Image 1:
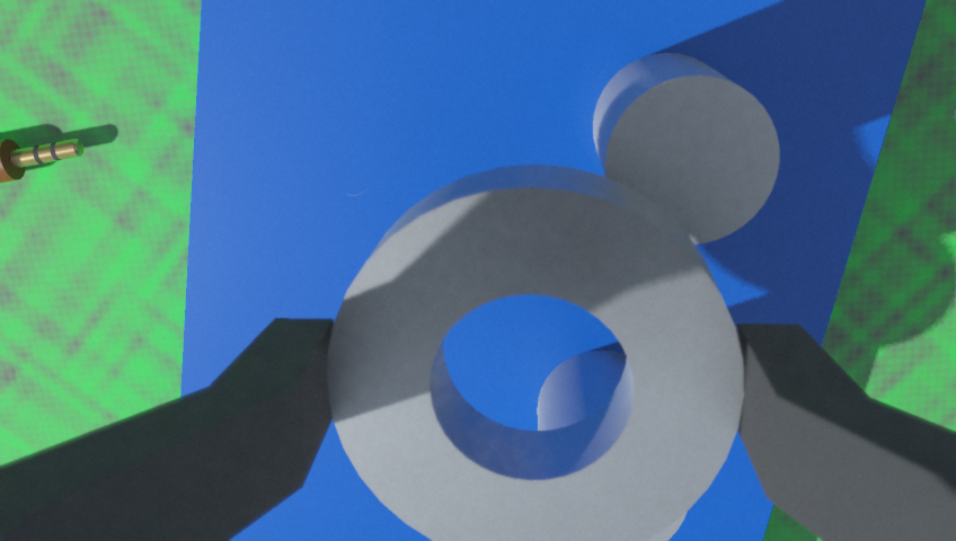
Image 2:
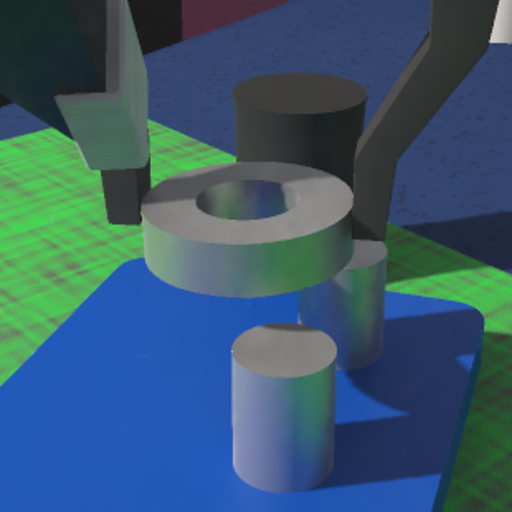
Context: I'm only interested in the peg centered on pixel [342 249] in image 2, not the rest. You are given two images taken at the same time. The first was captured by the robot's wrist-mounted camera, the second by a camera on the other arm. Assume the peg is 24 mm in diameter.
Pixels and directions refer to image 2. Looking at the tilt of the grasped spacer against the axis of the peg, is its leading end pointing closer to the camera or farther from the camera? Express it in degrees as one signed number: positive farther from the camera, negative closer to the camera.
-1
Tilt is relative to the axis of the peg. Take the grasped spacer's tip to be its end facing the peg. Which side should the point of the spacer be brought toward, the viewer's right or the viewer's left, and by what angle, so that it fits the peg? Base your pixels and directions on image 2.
The viewer's left, 2°
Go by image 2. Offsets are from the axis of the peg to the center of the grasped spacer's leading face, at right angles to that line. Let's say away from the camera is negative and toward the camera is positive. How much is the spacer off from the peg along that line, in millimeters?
+21.6 mm
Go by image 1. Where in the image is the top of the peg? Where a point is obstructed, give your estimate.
[691, 162]
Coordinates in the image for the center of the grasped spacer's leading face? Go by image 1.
[534, 348]
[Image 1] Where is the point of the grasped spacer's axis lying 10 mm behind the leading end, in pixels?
[531, 378]
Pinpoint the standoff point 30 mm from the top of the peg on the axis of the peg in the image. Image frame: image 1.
[735, 220]
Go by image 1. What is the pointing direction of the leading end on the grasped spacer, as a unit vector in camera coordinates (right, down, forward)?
[0.10, -0.32, 0.94]
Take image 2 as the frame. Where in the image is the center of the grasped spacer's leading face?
[249, 249]
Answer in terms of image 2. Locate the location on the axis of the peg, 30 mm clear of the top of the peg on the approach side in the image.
[346, 145]
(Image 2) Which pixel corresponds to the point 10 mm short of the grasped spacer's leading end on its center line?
[248, 212]
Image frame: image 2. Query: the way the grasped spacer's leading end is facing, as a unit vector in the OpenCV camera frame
[0.03, 0.93, 0.36]
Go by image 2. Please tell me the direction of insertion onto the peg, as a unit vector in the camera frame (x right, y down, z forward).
[-0.01, 0.93, 0.37]
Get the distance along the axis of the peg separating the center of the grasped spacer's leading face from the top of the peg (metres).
0.0100
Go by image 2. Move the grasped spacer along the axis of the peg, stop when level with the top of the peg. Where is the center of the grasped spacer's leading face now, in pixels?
[249, 284]
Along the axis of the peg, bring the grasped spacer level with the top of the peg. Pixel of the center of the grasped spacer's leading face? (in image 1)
[534, 322]
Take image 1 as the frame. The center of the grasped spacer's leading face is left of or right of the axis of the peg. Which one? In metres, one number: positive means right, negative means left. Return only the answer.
-0.0274
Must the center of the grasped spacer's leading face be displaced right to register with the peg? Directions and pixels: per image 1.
yes
